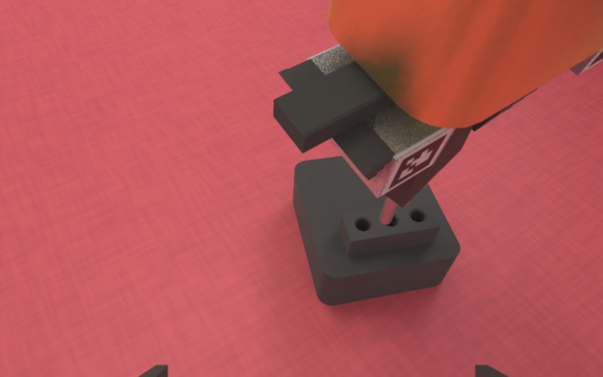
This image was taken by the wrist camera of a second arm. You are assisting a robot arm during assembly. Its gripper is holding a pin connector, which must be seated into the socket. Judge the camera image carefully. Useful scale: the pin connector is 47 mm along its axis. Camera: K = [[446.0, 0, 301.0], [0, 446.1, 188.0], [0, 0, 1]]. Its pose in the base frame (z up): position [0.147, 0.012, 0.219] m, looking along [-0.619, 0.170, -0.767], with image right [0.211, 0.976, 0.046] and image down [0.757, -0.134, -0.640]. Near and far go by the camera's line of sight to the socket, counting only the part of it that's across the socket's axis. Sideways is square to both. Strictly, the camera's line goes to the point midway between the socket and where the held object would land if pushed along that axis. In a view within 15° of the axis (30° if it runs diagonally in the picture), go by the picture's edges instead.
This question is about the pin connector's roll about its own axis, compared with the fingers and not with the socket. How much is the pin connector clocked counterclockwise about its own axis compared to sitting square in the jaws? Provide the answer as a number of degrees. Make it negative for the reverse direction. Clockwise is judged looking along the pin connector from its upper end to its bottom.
12
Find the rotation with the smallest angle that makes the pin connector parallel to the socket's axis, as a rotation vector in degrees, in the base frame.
[1, -2, 0]
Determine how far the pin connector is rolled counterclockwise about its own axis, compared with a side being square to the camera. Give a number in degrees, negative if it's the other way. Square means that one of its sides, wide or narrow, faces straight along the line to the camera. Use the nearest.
-18
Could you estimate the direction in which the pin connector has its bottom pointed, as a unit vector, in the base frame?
[-0.04, -0.01, -1.00]
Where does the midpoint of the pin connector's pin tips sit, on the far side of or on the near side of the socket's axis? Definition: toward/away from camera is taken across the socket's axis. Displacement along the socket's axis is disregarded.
Near side
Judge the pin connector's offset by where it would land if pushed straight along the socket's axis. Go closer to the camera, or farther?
Farther.
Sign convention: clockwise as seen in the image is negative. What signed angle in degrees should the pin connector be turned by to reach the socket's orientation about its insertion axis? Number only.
-34
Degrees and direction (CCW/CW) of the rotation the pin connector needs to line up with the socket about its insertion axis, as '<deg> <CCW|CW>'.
34 CW
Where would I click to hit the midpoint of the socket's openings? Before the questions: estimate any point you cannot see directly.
(390, 219)
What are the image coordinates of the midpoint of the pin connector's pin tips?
(403, 200)
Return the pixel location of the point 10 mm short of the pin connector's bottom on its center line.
(410, 184)
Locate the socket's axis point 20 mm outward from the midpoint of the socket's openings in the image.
(401, 188)
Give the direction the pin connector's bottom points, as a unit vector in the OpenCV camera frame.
[-0.06, 0.61, 0.79]
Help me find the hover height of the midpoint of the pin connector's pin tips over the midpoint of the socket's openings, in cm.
1.48
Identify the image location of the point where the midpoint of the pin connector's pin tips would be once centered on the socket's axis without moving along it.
(398, 197)
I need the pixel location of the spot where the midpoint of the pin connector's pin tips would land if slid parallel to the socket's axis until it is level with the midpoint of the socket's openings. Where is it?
(395, 223)
